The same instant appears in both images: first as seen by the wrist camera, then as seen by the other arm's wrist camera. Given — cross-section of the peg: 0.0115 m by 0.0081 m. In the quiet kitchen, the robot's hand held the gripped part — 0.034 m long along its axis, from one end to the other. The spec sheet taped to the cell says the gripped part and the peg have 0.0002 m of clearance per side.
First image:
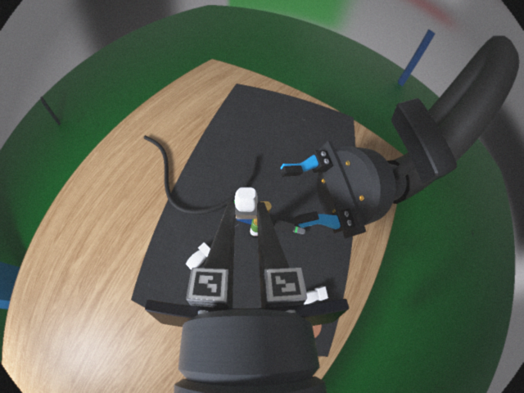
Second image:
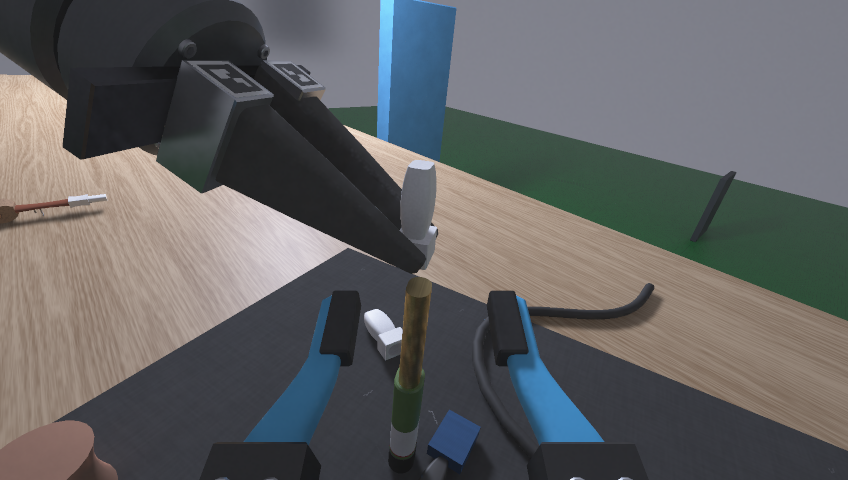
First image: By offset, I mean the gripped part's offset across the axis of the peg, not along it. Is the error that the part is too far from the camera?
No
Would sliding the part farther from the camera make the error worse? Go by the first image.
No
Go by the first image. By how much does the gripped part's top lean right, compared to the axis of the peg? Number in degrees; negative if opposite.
-1
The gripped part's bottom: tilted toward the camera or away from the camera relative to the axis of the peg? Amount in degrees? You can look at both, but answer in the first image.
away, 1°
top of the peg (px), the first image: [264, 206]
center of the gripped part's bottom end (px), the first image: [246, 211]
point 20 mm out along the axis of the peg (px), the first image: [267, 195]
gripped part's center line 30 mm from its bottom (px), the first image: [246, 196]
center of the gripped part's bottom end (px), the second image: [414, 257]
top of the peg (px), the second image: [419, 286]
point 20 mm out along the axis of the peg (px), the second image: [424, 233]
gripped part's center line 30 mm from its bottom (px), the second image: [420, 177]
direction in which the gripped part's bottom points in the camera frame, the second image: [-0.08, 0.89, 0.45]
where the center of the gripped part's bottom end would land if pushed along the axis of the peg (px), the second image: [413, 261]
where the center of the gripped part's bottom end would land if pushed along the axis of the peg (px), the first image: [246, 212]
